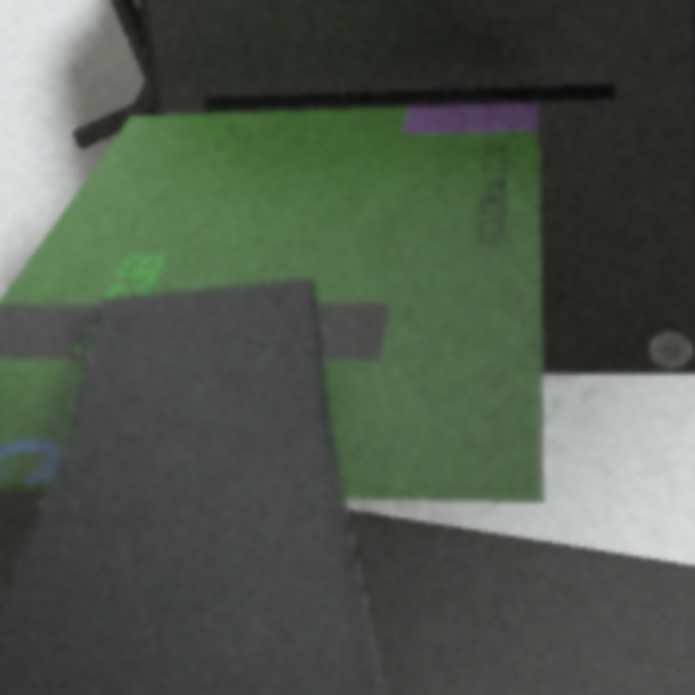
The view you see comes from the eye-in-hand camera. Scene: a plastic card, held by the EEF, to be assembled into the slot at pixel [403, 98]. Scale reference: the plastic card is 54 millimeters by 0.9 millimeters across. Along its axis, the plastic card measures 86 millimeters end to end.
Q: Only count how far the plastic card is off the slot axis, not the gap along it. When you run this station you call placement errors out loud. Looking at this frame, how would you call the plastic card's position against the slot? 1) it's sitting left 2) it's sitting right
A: 1

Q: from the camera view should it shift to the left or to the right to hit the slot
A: to the right
